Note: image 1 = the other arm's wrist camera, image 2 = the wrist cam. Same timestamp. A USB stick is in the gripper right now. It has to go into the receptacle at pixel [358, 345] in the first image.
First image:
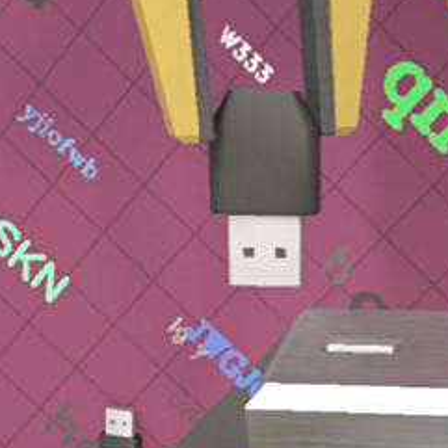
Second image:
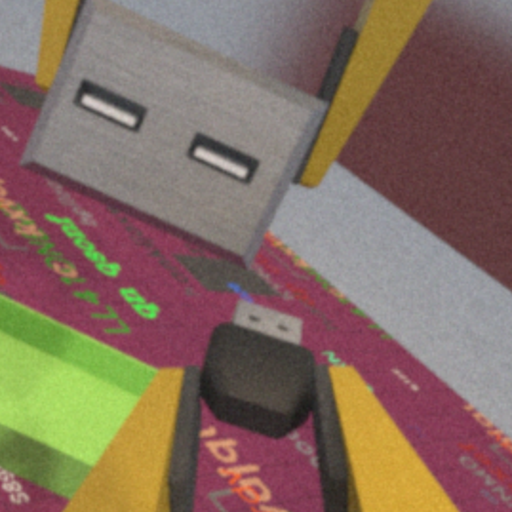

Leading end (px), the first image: (266, 284)
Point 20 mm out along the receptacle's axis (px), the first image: (353, 211)
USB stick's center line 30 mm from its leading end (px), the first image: (264, 103)
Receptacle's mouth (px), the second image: (223, 158)
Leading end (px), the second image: (266, 319)
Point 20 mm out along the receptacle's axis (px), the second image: (221, 172)
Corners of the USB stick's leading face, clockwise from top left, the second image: (239, 298), (302, 319), (294, 340), (231, 319)
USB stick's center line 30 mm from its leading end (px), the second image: (252, 410)
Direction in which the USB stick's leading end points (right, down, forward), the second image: [0.12, -0.40, 0.91]
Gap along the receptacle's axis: 0.7 mm
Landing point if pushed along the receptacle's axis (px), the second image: (266, 318)
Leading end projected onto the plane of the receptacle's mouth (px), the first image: (267, 288)
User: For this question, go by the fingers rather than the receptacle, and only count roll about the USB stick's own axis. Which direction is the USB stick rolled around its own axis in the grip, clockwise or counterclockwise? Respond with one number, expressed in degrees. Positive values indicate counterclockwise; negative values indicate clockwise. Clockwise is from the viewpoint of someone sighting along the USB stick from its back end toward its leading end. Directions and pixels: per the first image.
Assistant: -19
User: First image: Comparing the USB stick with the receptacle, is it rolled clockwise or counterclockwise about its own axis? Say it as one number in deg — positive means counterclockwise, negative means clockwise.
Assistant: +7
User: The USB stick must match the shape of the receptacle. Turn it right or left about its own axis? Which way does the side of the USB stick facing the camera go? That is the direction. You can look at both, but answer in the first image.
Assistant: Left
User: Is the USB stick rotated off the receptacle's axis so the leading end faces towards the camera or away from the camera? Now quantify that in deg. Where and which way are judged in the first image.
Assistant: Towards, 12°
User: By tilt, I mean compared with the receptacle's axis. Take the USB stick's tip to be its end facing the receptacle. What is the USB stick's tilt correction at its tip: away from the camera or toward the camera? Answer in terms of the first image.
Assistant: The tip needs 12° away from the camera.
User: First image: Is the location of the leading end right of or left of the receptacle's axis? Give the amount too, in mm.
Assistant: Left, 13.8 mm
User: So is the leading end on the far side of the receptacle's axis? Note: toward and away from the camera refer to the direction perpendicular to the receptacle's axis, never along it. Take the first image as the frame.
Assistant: Yes
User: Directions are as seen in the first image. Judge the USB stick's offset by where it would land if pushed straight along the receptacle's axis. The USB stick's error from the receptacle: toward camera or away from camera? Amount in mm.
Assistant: Away from camera, 26.6 mm.
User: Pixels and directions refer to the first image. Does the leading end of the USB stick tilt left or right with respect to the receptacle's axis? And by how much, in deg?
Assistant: Left, 3°
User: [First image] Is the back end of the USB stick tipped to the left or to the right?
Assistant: right
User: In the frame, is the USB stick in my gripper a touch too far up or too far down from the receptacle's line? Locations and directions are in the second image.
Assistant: down
